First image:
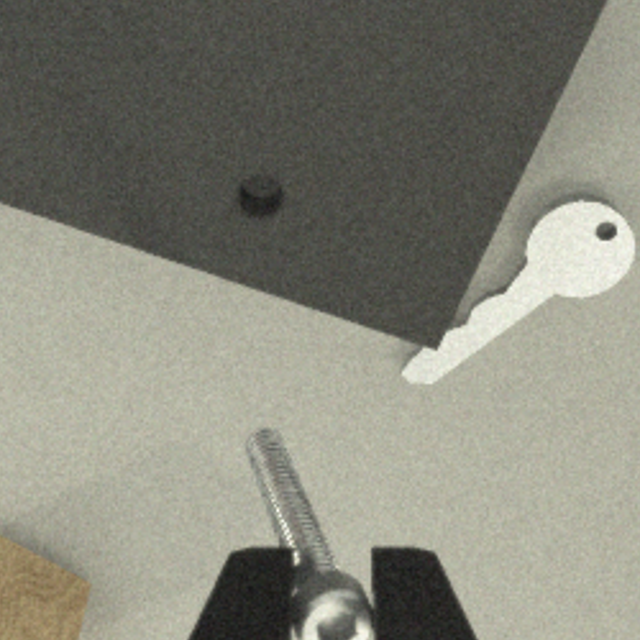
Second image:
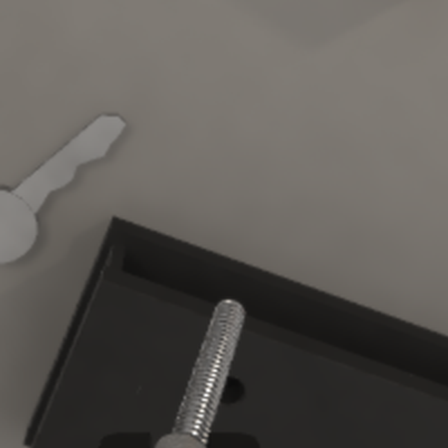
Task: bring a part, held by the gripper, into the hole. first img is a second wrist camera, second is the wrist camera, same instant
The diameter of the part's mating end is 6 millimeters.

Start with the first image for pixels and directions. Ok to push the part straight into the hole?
Not yet. Tilt the part's back end 13.4° left and 9.0° away from the camera, pivoting on its leading end. Shift the part 4.0 mm left and 30.4 mm towards the camera. Then guide it straight in.
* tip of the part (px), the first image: [263, 444]
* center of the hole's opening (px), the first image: [260, 197]
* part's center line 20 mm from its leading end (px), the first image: [293, 520]
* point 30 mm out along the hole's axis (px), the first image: [248, 301]
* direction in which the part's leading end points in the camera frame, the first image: [-0.25, -0.21, 0.95]
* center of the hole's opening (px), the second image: [228, 391]
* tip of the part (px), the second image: [230, 311]
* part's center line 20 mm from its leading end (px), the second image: [208, 379]
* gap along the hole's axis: 19.0 mm
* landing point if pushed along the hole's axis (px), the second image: [226, 266]
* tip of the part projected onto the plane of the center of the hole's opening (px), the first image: [269, 370]
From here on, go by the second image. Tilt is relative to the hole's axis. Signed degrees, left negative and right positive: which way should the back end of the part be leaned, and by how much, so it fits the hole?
+14.9°
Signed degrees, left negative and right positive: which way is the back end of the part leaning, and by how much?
-14.9°
